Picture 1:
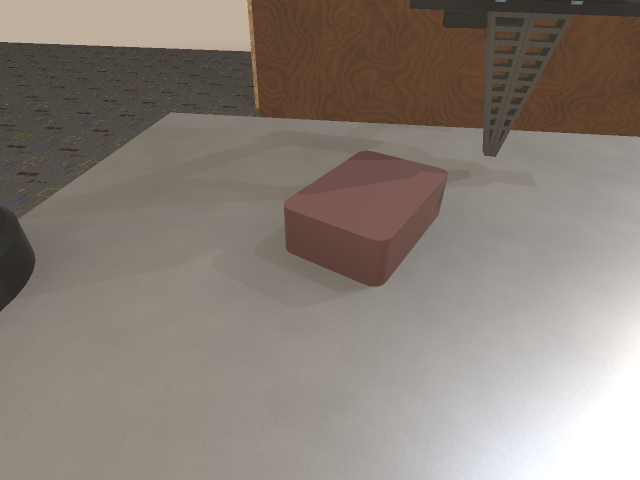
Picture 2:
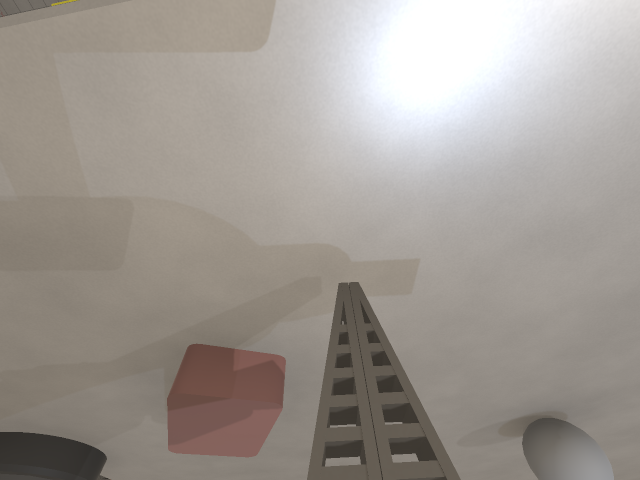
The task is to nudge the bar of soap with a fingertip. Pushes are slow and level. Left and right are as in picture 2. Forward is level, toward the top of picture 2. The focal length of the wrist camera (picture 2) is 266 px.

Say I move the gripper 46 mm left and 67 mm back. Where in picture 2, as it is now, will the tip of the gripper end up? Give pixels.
[248, 387]

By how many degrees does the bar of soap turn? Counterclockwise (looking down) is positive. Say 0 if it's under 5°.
0

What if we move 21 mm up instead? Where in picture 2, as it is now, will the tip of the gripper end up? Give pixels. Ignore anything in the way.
[356, 346]
